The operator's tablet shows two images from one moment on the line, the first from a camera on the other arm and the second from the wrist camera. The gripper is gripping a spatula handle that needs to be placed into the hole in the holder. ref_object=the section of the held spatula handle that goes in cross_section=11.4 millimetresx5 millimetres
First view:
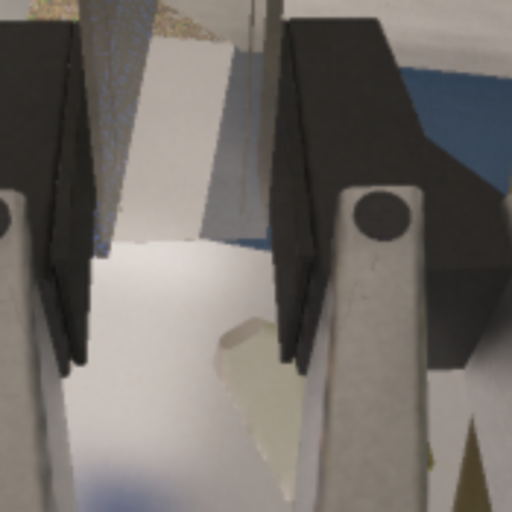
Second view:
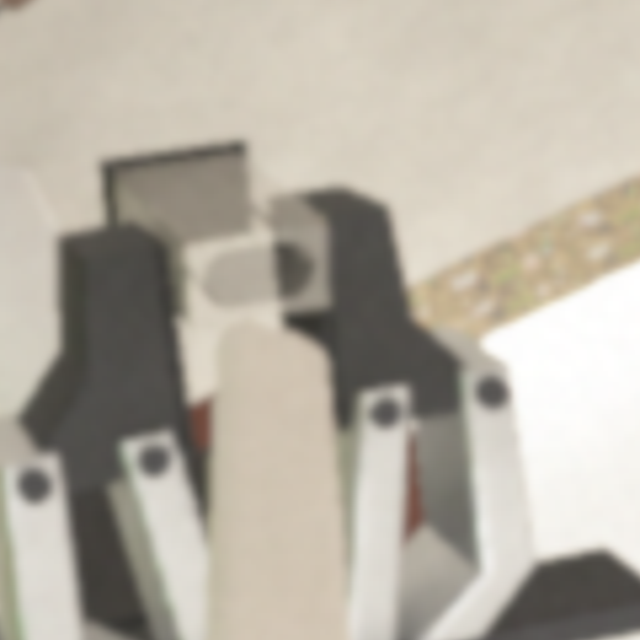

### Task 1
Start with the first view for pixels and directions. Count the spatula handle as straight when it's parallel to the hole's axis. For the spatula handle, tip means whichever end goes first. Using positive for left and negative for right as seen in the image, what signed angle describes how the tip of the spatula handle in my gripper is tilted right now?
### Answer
17°
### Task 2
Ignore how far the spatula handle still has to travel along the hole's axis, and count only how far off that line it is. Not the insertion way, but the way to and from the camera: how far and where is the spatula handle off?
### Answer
4 mm too far from the camera
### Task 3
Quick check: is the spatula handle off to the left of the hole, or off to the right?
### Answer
It's off to the right.
